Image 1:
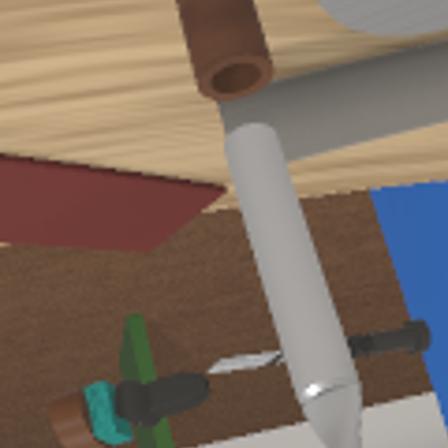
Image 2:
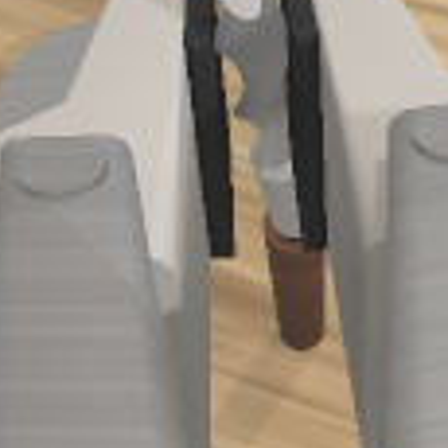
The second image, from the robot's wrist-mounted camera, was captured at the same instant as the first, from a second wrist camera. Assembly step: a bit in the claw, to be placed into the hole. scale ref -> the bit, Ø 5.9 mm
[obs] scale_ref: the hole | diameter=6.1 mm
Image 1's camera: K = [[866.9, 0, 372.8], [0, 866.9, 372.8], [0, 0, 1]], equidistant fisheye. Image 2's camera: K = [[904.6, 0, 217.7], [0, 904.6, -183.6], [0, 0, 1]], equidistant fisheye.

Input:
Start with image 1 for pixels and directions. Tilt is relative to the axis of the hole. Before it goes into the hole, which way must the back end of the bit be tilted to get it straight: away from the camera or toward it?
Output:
The back end must be tilted 10° away from the camera.
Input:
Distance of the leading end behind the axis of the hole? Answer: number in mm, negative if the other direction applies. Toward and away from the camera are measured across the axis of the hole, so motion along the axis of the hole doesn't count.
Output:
-3.2
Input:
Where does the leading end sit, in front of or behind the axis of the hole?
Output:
in front
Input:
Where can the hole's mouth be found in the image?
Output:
(235, 78)
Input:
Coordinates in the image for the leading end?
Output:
(248, 137)
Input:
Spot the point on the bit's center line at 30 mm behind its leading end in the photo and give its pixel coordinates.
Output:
(327, 387)
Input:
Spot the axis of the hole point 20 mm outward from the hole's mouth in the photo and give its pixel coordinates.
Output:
(279, 231)
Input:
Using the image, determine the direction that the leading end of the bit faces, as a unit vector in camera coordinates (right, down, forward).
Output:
[-0.30, -0.88, 0.36]
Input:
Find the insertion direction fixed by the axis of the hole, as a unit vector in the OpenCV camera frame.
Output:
[-0.29, -0.94, 0.19]
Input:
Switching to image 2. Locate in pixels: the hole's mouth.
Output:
(294, 223)
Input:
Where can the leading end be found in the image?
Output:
(294, 217)
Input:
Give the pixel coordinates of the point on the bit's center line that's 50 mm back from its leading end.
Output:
(260, 87)
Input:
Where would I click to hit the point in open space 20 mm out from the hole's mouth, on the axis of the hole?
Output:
(289, 164)
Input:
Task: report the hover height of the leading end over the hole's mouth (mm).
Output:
9.8 mm
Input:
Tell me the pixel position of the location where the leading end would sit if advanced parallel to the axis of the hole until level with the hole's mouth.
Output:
(296, 243)
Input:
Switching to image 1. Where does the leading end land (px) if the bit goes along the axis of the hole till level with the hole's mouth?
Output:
(228, 65)
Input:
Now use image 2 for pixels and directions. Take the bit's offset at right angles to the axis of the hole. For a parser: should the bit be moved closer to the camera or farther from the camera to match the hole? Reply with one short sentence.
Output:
It should be moved farther from the camera.
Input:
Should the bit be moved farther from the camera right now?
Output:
Yes
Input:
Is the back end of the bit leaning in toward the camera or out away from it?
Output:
toward
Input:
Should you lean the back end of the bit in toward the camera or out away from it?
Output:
away
